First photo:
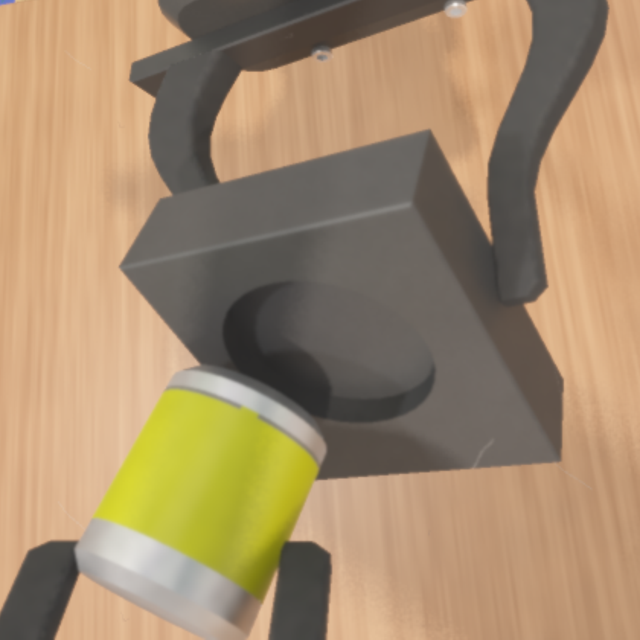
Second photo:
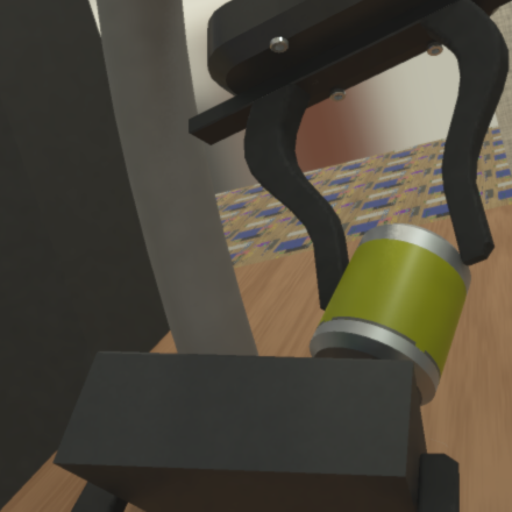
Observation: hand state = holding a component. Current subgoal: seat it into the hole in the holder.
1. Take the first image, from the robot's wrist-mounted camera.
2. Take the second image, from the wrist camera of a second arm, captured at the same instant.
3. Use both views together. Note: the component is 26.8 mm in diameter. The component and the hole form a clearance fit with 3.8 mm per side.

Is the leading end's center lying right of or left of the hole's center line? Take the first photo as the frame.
Left

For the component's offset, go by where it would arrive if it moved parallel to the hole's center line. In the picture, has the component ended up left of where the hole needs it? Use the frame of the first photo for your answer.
Yes

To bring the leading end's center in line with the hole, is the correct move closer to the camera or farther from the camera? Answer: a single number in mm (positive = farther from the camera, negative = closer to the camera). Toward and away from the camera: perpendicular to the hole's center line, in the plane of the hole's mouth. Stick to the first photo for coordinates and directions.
-9.7

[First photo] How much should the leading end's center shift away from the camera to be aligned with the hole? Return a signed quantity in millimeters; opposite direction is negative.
-9.7

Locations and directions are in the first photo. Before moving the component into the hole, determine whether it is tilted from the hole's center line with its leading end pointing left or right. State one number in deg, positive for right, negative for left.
7

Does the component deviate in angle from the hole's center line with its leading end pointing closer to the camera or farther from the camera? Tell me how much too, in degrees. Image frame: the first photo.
Closer, 15 deg

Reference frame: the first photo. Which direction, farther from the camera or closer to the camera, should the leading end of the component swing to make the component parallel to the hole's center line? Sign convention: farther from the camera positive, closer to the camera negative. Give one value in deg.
15
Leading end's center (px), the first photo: (254, 403)
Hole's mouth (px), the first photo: (327, 356)
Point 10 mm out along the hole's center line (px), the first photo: (310, 413)
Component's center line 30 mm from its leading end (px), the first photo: (153, 608)
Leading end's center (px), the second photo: (367, 380)
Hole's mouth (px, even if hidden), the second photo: (295, 406)
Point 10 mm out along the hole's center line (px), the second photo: (305, 352)
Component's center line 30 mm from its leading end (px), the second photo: (417, 256)
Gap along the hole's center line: 5.7 mm
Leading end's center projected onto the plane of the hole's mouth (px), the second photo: (363, 411)
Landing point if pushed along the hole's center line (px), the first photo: (265, 373)

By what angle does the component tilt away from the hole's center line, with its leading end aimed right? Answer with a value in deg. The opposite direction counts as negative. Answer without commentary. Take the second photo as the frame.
-16
